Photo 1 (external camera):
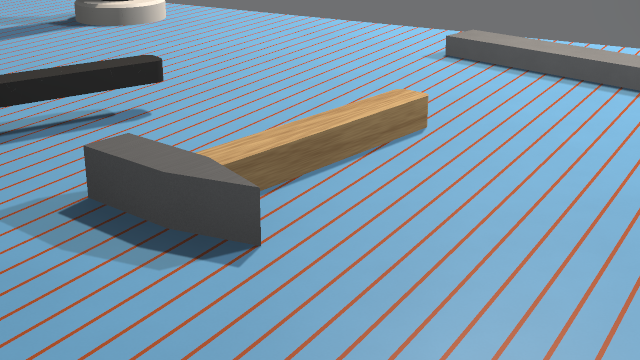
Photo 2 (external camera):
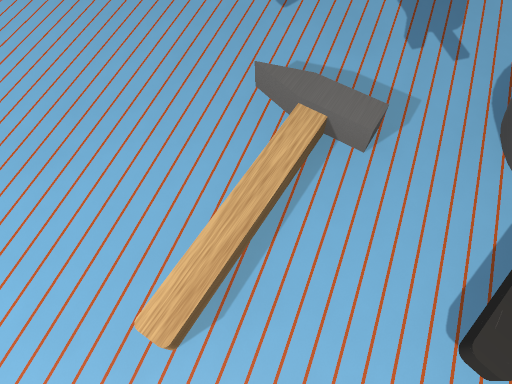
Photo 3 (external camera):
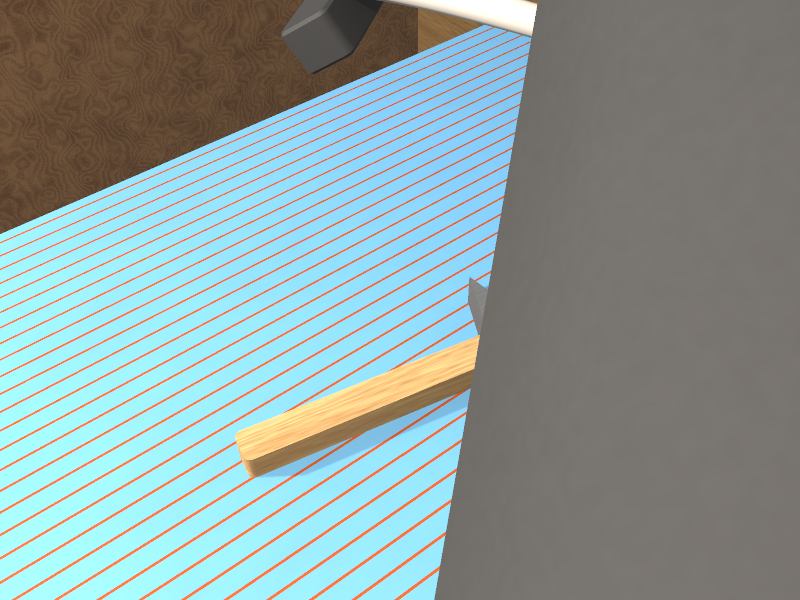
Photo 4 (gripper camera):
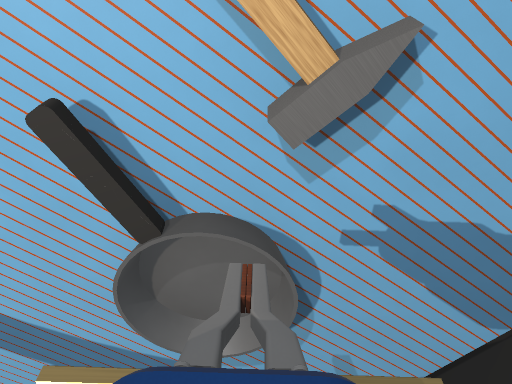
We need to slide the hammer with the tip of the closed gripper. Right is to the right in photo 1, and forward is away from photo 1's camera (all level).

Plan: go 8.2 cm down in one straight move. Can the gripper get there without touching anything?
Yes.
